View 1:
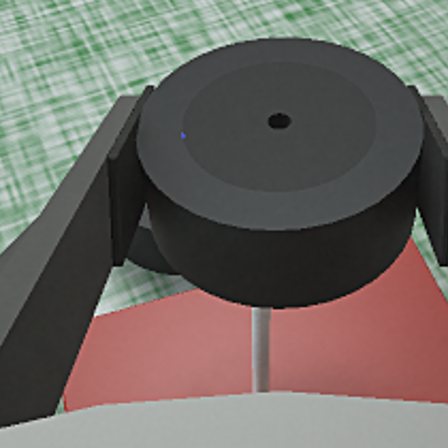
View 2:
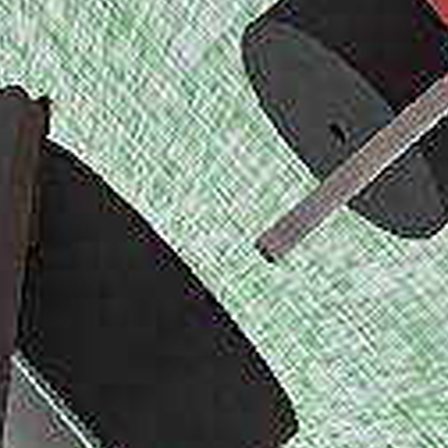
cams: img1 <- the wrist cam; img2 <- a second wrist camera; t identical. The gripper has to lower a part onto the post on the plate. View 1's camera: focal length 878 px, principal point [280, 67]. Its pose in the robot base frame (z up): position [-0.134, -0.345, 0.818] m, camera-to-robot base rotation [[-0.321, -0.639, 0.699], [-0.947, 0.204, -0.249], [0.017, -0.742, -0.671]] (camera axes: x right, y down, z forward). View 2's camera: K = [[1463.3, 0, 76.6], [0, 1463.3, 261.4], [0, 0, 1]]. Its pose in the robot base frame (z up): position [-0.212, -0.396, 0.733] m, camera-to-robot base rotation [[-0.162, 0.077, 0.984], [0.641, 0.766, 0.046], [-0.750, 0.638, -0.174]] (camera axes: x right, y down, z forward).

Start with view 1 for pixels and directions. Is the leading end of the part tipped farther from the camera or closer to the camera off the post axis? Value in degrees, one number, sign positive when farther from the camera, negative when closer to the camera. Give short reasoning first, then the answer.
If it were straight, the part would be seen about 39° from end-on
It's seen about 43° from end-on
Its tail end leans 43 - 39 = 4° farther from the camera, so its leading end points closer to the camera
=> -4
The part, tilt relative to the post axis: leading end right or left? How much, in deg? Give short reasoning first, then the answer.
Leading end at [282, 201]
10 mm back along its center line: [280, 161]
If it were straight, that would be at [283, 164]
The difference has a component of 2.7 px left
At about 5.85 px/mm, that's 2.7 / 5.85 = 0.5 mm
Its tail end leans asin(0.5 / 10) = 3° that way, so its leading end points right
=> 3 degrees right
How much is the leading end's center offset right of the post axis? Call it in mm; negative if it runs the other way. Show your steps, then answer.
Leading end at [282, 201], post at [261, 257]
Gap along the axis ≈ 11.1 mm
Pushed straight on, it lands at [281, 239]
Its miss has a component of 19.9 px right
Scale that way ≈ 5.4 px/mm
Offset = 19.9 / 5.4 = 3.7 mm
=> 3.7
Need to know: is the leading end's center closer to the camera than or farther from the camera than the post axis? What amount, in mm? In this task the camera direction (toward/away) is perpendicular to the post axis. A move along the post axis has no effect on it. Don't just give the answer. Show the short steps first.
View 1: leading end at [282, 201], post at [261, 257]
View 2: leading end at [166, 283], post at [264, 252]
Let g be the gap along the axis, d the offset away from view 1's camera, and s the offset to the right in view 1
s ≈ 3.7 mm
In view 1 it looks 9.6 mm out along the axis: 0.58 g + 0.81 d - 0.02 s = 9.6
In view 2 it looks 11.2 mm out along the axis: 0.96 g + 0.24 d - 0.12 s = 11.2
Solving: g = 11.1 mm, d = 4.0 mm
=> 4.0 mm farther
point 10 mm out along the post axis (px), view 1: [261, 223]
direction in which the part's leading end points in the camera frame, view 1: [0.03, 0.79, 0.62]
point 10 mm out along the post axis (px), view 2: [203, 306]
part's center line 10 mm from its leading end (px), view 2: [104, 338]
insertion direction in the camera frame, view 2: [0.75, -0.64, 0.17]
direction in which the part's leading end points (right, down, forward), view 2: [0.75, -0.66, 0.09]
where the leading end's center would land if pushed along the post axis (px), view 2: [233, 224]
